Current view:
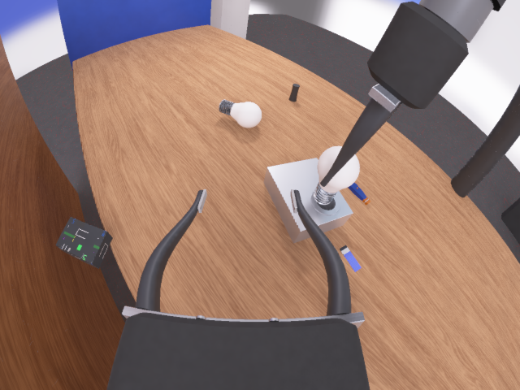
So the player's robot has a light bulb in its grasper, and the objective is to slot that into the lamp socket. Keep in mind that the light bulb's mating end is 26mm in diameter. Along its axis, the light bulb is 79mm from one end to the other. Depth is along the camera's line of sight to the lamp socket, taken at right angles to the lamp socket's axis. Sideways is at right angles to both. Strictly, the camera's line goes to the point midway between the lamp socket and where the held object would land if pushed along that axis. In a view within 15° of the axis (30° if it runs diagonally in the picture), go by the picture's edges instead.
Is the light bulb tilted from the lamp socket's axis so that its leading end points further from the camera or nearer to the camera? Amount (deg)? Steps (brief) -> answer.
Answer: Leading end at (322, 197)
30 mm back along its center line: (330, 182)
If it were straight, that would be at (330, 182)
The difference has a component of 0.0 px nearer to the camera
At about 0.59 px/mm, that's 0.0 / 0.59 = 0.0 mm
Its upper end leans asin(0.0 / 30) = 0° that way
So: 0°
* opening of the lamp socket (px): (326, 201)
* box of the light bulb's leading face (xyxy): [313, 189, 330, 204]
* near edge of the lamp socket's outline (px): (321, 208)
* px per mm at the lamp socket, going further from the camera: 0.6
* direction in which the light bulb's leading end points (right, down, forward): [-0.13, 0.59, 0.80]
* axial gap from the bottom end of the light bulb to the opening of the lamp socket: 2.2 mm
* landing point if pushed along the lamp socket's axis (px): (321, 198)
